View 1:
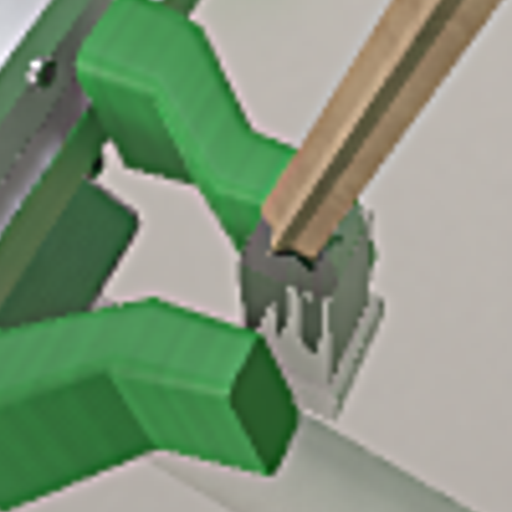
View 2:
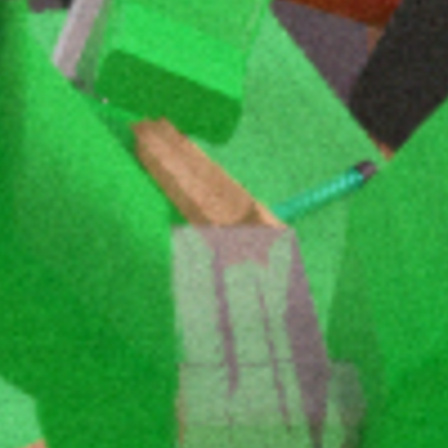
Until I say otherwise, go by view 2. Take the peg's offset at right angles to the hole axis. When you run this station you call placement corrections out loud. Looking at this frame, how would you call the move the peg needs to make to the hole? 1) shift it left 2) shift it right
1
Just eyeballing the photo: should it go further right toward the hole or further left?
It should go further left.
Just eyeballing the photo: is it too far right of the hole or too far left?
It's too far right.
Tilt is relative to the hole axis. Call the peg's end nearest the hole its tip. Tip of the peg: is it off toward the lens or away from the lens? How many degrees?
Toward the lens, 15°
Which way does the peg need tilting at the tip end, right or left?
Left
